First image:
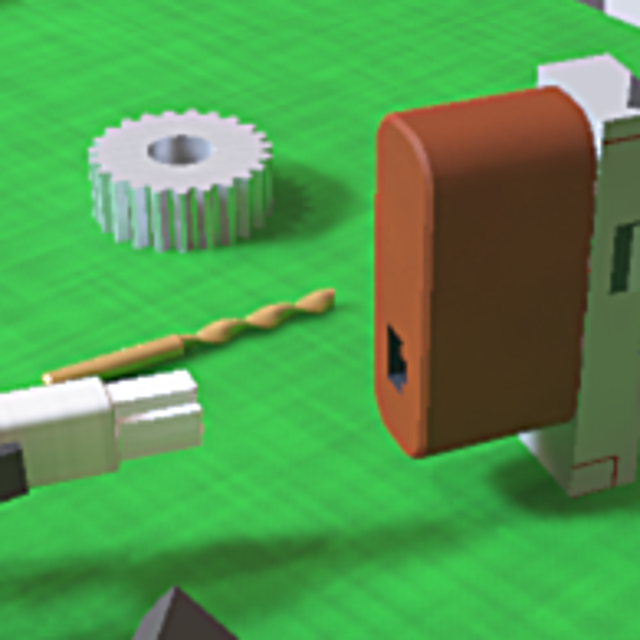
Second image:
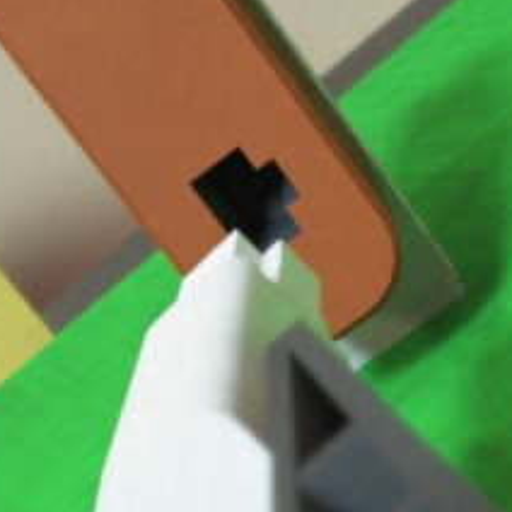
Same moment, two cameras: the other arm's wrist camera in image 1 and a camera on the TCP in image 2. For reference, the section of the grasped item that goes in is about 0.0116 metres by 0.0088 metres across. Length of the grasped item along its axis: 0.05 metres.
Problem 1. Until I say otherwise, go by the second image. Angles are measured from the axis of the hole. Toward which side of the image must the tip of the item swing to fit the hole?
Left
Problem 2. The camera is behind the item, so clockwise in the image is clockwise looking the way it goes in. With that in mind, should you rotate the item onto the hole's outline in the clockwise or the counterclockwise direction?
Rotate it in the clockwise direction.
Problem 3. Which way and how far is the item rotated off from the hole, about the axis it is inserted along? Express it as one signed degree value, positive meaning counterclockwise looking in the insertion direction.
+7.8°
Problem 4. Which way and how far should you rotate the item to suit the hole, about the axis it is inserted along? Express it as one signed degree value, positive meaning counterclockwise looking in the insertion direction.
-7.8°
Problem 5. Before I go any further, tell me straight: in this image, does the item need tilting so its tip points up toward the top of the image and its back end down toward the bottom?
No
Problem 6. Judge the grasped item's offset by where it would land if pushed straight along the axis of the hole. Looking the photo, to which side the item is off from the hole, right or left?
Right
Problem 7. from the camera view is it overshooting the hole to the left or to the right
to the right
